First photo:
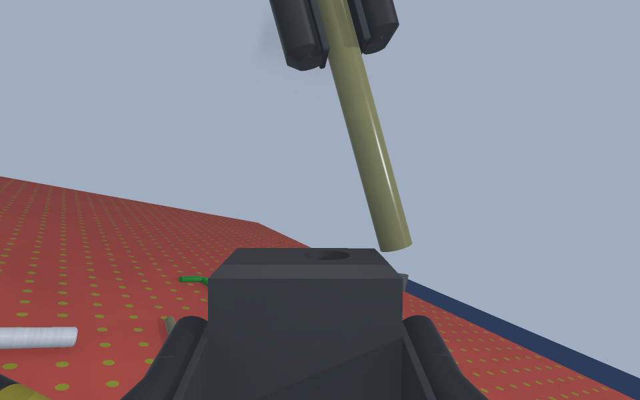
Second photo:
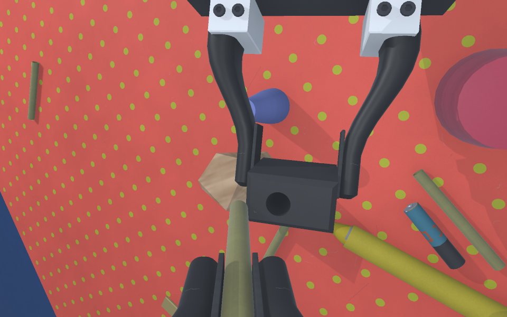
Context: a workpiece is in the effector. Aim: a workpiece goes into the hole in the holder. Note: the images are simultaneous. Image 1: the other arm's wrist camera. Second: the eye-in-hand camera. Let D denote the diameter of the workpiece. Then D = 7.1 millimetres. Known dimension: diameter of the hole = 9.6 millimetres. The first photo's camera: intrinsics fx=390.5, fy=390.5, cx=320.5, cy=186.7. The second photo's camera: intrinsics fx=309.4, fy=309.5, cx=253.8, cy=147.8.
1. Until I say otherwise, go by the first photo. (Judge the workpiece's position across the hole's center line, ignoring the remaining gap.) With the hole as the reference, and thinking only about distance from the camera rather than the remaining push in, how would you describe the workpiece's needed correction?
Closer to the camera

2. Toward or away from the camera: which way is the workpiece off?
Away from the camera

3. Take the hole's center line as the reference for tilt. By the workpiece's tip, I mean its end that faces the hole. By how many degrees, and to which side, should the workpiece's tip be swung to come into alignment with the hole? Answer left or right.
16 degrees, left

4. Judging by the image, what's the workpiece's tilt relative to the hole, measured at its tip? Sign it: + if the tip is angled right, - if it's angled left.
16°
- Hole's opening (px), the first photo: (326,254)
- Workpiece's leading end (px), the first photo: (396,246)
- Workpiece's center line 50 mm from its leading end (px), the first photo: (334,20)
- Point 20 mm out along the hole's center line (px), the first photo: (327,157)
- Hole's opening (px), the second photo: (278,204)
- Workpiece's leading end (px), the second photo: (238,208)
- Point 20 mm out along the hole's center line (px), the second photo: (268,225)
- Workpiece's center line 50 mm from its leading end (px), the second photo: (237,291)
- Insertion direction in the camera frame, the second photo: [0.23, -0.16, 0.96]
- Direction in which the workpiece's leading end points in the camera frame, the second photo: [-0.04, -0.19, 0.98]
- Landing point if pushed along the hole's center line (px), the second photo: (239,207)
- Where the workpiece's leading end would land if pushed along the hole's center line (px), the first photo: (396,251)

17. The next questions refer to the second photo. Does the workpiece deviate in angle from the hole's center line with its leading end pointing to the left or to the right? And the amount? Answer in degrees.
Left, 16 deg

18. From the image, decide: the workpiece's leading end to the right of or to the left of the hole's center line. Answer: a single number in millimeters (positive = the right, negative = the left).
-15.3

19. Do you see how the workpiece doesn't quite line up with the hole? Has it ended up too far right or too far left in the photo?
It's ended up too far left.
